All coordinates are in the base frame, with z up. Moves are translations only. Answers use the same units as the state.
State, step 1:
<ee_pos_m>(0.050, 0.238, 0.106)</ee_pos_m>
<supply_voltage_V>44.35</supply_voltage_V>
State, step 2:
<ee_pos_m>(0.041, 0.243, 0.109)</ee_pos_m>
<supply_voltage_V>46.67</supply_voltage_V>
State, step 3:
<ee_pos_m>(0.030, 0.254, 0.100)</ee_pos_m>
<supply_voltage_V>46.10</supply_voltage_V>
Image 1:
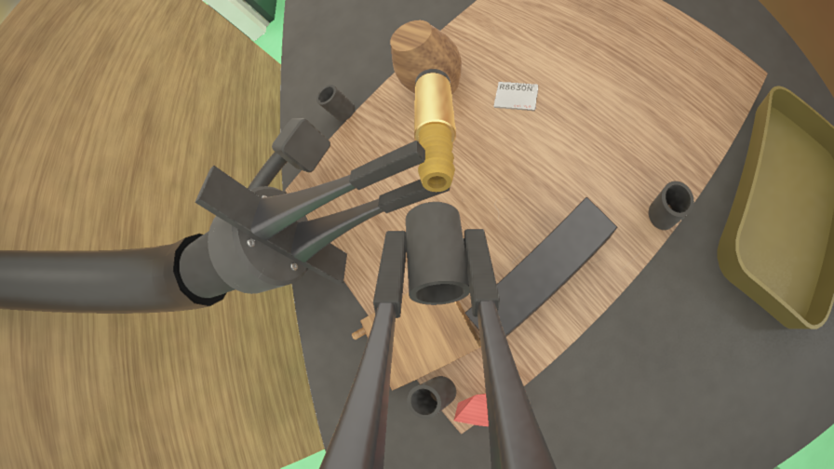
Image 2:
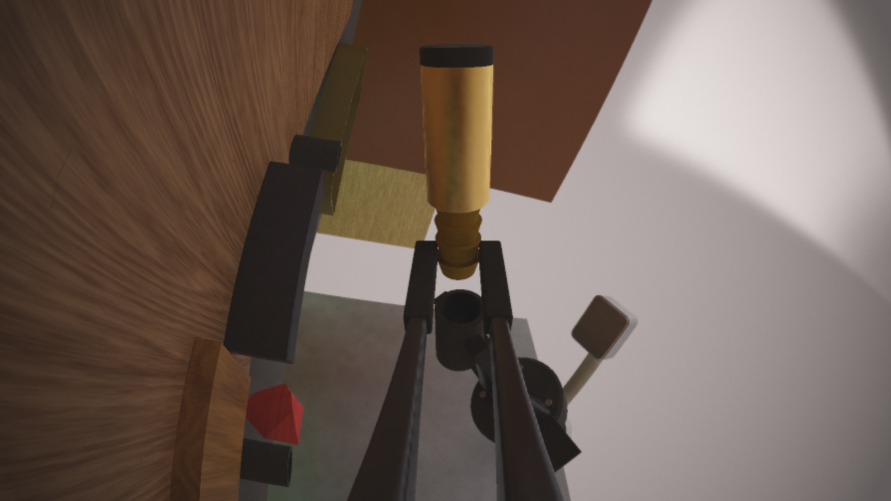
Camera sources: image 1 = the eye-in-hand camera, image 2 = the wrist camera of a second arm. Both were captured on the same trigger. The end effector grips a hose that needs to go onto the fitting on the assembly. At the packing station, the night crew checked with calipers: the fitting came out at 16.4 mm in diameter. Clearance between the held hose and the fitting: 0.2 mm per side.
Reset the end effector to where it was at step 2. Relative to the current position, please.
(0.011, -0.011, 0.009)
